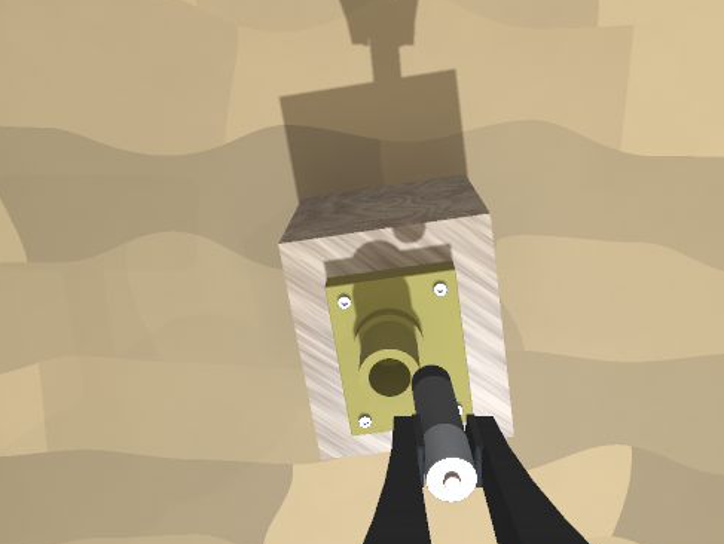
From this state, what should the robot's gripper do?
Move the held component 11 mm to the left and 4 mm away from the viewer. Then guide it straight in.

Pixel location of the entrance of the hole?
[389, 377]

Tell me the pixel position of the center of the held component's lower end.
[430, 382]

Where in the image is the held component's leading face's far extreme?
[432, 399]

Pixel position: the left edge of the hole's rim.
[368, 379]

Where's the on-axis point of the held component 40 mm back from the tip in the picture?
[449, 469]

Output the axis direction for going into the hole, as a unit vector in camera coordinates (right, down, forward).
[0.03, -0.29, 0.96]

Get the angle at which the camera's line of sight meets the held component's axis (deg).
27°

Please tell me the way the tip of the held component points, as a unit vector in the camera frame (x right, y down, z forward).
[0.00, -0.27, 0.96]

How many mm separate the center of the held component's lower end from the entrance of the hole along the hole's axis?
13 mm

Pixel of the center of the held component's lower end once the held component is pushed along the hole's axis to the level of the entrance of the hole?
[427, 361]
